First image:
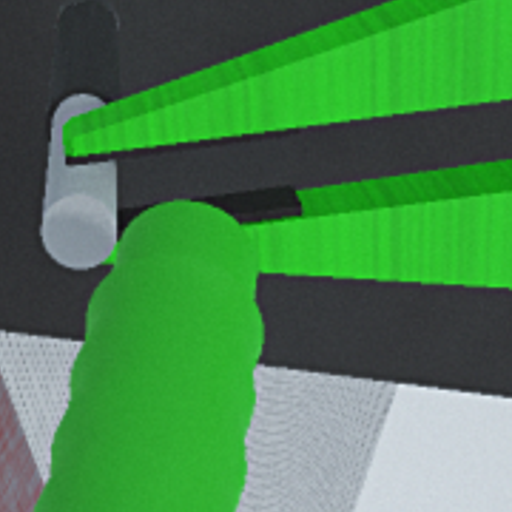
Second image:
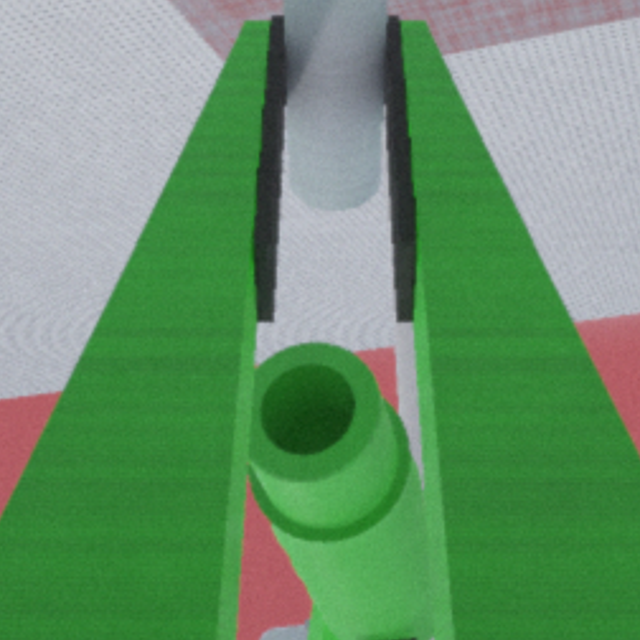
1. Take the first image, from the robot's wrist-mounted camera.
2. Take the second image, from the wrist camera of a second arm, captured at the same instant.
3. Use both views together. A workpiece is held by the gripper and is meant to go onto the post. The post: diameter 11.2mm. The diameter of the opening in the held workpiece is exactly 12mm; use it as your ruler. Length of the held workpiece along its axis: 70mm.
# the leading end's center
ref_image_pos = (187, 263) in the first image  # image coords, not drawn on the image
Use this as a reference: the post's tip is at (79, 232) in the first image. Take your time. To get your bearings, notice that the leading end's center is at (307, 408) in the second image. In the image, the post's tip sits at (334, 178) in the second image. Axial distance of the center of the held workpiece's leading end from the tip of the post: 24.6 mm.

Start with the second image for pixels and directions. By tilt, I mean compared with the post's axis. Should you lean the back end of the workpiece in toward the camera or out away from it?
toward
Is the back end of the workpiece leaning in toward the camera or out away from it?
away
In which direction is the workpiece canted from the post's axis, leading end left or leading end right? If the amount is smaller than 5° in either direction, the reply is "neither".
Left
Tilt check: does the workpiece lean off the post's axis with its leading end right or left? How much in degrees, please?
Left, 10.3°
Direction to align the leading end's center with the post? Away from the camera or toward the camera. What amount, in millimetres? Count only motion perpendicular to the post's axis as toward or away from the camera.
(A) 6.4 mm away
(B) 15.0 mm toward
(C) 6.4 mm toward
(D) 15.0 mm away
D
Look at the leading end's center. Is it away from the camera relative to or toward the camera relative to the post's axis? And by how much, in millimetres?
Toward, 15.0 mm
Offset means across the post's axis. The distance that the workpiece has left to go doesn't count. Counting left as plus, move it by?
-3.5 mm
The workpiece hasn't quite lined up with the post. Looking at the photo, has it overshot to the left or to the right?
It has overshot to the left.
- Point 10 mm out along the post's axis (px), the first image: (78, 258)
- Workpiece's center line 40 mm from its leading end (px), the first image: (148, 466)
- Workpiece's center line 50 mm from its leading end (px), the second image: (369, 551)
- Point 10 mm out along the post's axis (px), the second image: (334, 236)
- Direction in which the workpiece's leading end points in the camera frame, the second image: [-0.17, -0.66, -0.73]
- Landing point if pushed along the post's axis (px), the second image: (305, 272)
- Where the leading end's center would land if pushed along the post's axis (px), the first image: (179, 198)
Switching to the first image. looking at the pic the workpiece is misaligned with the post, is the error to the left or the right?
to the right
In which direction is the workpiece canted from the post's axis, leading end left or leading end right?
Right
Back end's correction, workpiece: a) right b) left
a
